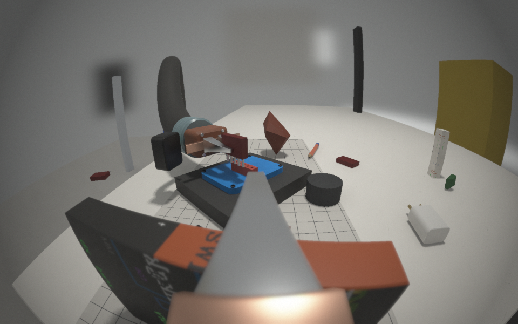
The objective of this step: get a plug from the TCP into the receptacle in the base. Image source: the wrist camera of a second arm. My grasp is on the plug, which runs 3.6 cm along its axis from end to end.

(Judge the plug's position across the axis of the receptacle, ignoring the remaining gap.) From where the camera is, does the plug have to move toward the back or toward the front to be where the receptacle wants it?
back
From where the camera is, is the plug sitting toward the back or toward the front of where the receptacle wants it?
front
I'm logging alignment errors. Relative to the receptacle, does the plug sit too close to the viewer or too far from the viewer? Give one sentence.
It sits too close to the viewer.
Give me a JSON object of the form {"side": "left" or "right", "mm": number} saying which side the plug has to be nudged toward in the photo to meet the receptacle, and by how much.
{"side": "right", "mm": 11}
